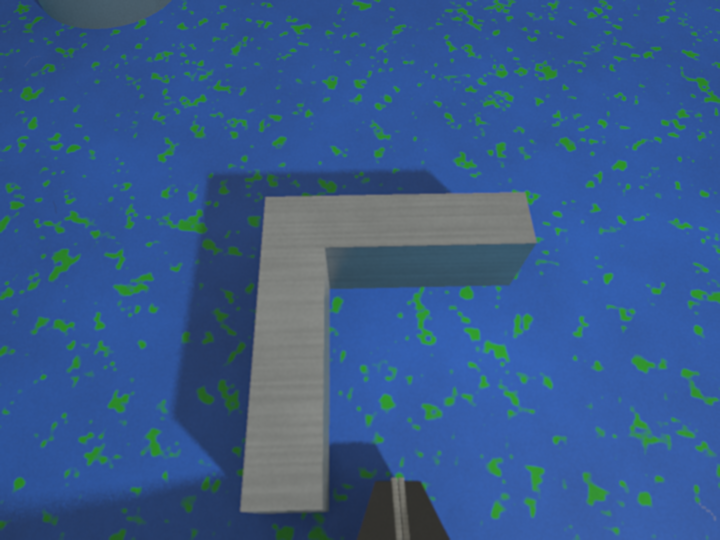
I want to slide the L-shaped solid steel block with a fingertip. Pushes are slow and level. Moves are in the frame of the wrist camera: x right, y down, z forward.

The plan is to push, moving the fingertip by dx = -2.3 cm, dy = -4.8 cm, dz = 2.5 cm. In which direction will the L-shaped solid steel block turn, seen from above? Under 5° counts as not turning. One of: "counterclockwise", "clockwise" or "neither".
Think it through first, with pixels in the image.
The push goes from (396, 494) to (314, 302).
In the image, it goes mostly up.
The center of mass is at (352, 300). Projected to the push's height, it's at (352, 310).
The push's line passes left of the center of mass.
Pushing up, left of the center of mass, turns it clockwise.
Answer: clockwise
